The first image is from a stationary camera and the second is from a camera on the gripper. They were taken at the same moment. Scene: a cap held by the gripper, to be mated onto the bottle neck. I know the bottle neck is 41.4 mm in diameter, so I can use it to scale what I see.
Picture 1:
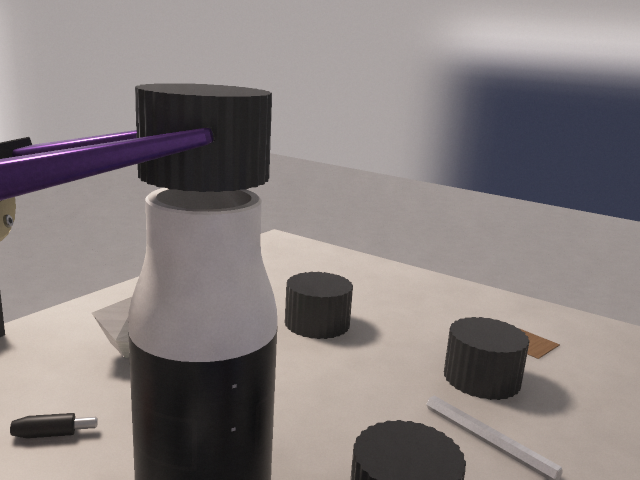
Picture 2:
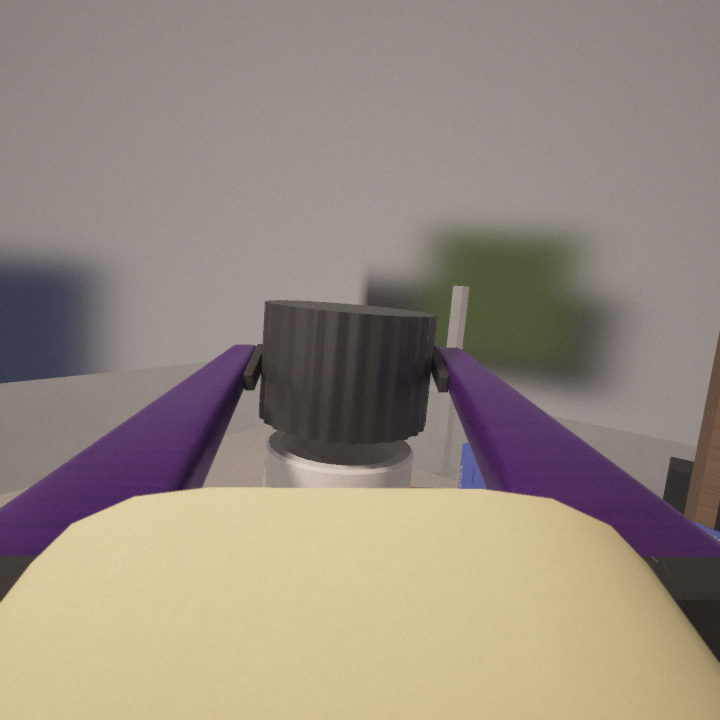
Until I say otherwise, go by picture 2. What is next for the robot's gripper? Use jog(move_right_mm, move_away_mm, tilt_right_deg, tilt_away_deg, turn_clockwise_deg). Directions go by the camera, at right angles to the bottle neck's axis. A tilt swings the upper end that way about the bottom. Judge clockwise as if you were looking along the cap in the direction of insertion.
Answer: jog(0.0, -0.1, 0, 0, 0)
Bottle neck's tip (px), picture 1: [204, 196]
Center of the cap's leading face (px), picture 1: [204, 176]
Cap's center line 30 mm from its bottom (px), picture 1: [204, 90]
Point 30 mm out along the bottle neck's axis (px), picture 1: [204, 112]
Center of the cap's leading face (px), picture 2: [342, 416]
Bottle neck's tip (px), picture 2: [340, 442]
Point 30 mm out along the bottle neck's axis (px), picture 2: [348, 337]
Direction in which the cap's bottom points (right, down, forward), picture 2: [-0.08, 0.99, 0.15]
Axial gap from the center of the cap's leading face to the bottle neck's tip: 8 mm
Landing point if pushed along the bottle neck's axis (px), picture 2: [340, 442]
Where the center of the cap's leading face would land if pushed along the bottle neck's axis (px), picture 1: [204, 196]
